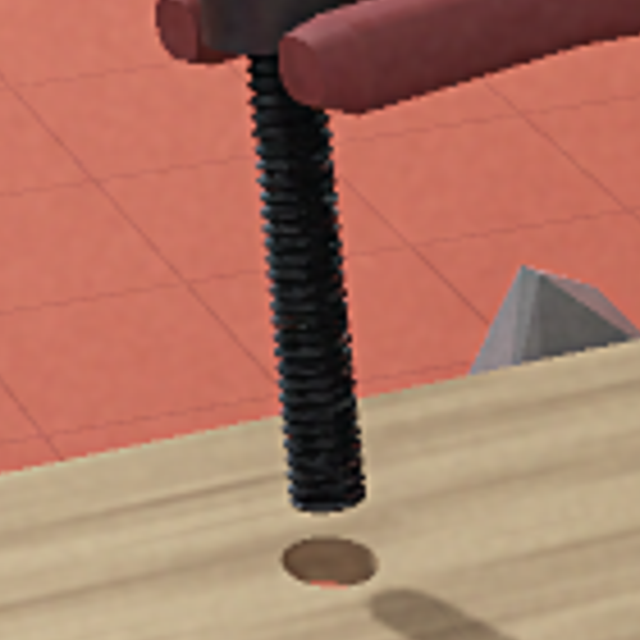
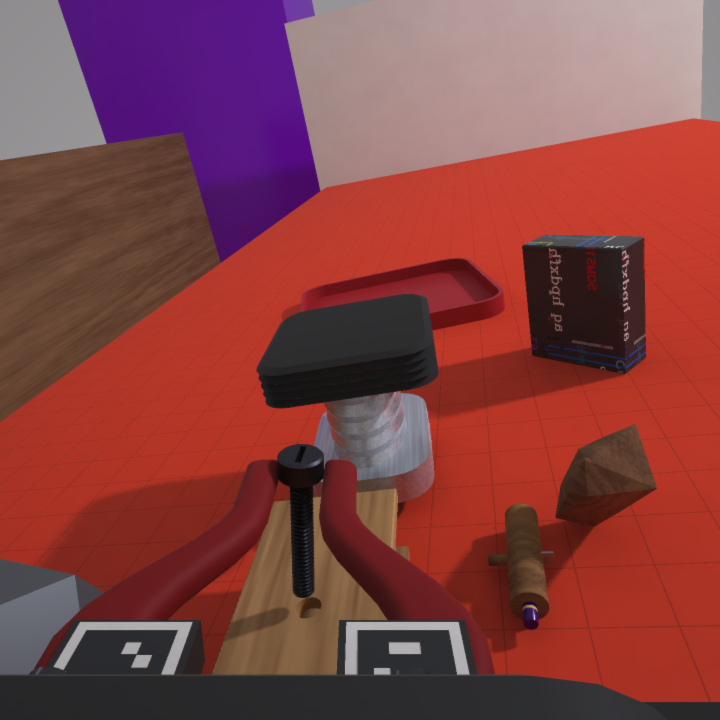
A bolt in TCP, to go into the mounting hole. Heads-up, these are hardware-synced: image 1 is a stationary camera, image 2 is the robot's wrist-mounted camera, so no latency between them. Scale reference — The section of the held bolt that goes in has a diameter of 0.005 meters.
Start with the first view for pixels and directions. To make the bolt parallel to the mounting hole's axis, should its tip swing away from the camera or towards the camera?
away
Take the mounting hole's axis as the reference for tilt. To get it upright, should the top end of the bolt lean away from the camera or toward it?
toward
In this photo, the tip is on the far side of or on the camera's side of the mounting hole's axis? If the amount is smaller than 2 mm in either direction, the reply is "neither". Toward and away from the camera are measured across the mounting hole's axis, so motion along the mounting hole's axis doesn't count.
neither
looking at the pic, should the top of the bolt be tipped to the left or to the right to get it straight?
right
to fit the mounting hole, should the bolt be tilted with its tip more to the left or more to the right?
left
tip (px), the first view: (327, 500)
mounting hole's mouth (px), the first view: (330, 562)
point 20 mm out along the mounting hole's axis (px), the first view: (345, 278)
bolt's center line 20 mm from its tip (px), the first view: (298, 194)
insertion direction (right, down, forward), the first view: [0.01, 0.89, 0.47]
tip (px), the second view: (303, 590)
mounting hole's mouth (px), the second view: (308, 607)
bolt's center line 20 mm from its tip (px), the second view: (302, 516)
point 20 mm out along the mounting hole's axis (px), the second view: (287, 537)
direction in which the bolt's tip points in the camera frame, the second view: [-0.02, 0.93, 0.36]
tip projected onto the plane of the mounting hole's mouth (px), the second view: (308, 606)
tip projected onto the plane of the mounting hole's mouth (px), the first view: (324, 563)
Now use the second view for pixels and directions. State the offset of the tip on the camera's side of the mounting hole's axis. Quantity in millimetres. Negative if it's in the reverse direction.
-0.4
